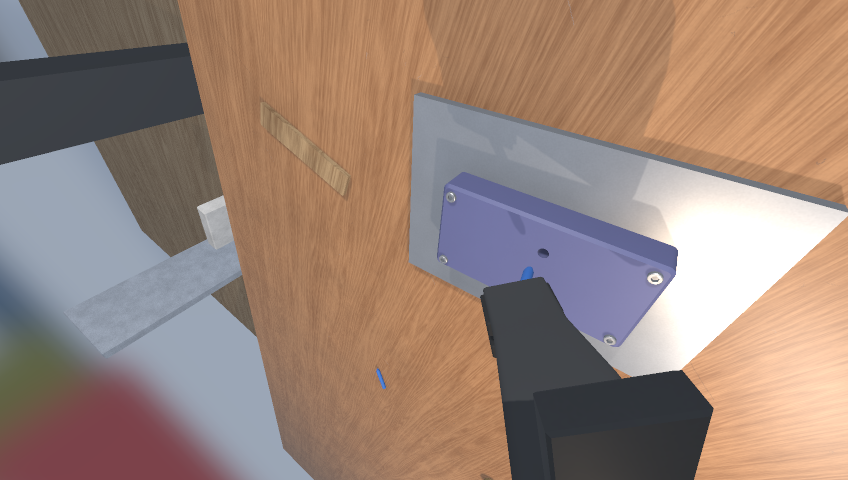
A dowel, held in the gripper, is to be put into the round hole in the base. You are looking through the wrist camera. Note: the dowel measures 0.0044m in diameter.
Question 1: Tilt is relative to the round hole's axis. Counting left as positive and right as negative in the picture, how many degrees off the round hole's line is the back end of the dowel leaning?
-7.7°

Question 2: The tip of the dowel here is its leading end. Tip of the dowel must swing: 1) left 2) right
2

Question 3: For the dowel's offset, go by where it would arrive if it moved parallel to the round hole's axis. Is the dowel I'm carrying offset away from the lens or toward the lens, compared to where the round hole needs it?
It's offset away from the lens.

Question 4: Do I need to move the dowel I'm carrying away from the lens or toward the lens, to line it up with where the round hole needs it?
I need to move it toward the lens.

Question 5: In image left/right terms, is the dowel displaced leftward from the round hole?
Yes
